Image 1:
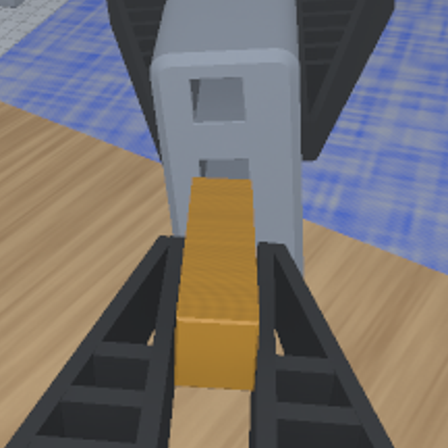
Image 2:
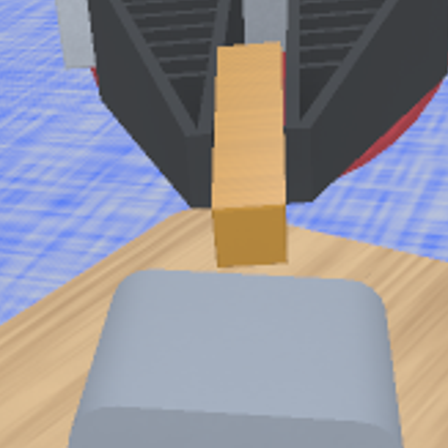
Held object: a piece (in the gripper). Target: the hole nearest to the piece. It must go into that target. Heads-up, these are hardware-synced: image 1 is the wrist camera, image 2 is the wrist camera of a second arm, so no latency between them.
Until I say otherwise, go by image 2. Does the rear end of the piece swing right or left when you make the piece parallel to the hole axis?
Right

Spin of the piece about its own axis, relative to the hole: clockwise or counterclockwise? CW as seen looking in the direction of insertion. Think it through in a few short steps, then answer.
Across its tip, its midline runs from (214, 240) to (287, 235)
Matched to the hole, that would run from (214, 237) to (286, 239)
So it's rolled about 6° clockwise
Answer: Clockwise

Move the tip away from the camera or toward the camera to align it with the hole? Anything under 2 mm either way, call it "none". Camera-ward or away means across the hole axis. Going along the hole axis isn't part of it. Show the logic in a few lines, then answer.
Image 2: tip at (250, 238), hole at (258, 351)
Image 1: tip at (220, 204), hole at (217, 101)
Let g be the gap along the axis, d the offset away from image 2's camera, and s the offset to the right in image 2
s ≈ -2.0 mm
In image 2 it looks 13.9 mm out along the axis: 0.48 g - 0.88 d - 0.02 s = 13.9
In image 1 it looks 15.7 mm out along the axis: 0.54 g + 0.83 d + 0.14 s = 15.7
Solving: g = 29.3 mm, d = 0.2 mm
Answer: none

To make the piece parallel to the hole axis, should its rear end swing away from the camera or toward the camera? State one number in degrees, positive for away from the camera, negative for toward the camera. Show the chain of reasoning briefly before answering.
Tip at (250, 238)
30 mm back along its center line: (250, 106)
If it were straight, that would be at (258, 156)
The difference has a component of 51.6 px toward the camera
At about 7.01 px/mm, that's 51.6 / 7.01 = 7.4 mm
Its rear end leans asin(7.4 / 30) = 14° that way, so its tip points away from the camera
Answer: 14

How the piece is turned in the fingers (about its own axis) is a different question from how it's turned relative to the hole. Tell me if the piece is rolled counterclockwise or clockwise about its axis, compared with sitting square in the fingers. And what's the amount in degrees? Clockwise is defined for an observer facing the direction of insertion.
0°
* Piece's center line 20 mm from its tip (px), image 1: (218, 269)
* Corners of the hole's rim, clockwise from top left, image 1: (189, 80), (241, 77), (244, 121), (194, 123)
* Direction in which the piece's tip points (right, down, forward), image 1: [0.07, -0.37, 0.93]
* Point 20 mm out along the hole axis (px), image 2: (264, 269)
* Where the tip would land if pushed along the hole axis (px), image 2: (239, 352)
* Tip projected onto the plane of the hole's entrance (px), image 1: (228, 101)

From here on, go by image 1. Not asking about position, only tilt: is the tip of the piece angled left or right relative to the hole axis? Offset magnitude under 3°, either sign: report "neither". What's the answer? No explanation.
neither
